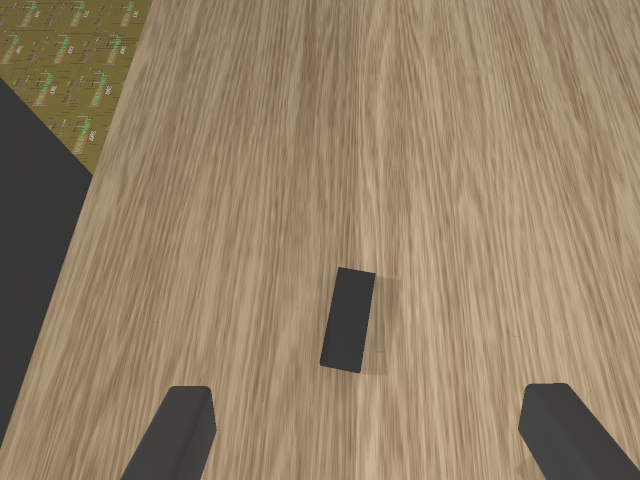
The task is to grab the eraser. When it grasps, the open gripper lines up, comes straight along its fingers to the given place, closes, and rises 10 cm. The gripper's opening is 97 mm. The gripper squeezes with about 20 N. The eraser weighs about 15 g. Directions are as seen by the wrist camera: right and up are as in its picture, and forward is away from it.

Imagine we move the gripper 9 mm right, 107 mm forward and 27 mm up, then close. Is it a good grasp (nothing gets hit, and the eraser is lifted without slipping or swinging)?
No.

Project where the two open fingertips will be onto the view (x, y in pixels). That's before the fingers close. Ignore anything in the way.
(277, 287) and (444, 284)

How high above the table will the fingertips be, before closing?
25 mm

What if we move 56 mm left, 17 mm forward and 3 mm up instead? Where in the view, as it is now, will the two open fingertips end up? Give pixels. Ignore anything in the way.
(74, 379) and (340, 377)

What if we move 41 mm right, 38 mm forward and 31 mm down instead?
(336, 444) and (573, 443)

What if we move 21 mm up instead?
(215, 341) and (519, 338)

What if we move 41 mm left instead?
(88, 408) and (390, 406)

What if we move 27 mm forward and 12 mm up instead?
(234, 347) and (485, 345)

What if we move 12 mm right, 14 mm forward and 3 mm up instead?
(257, 384) and (533, 382)
